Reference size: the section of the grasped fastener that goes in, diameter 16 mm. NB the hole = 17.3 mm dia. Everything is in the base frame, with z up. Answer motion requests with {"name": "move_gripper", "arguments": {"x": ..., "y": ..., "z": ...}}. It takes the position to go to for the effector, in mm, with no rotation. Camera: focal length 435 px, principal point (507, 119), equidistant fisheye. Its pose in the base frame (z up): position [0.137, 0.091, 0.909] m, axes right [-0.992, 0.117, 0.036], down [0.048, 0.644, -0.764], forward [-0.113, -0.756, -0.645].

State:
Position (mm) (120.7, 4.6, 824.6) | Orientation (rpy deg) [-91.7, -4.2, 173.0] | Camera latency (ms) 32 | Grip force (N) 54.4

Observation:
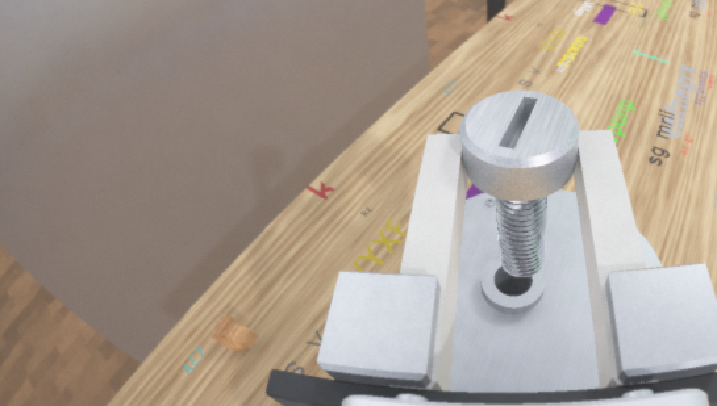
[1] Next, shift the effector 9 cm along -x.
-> {"name": "move_gripper", "arguments": {"x": 30.7, "y": 4.6, "z": 824.6}}
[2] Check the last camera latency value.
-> 32 ms
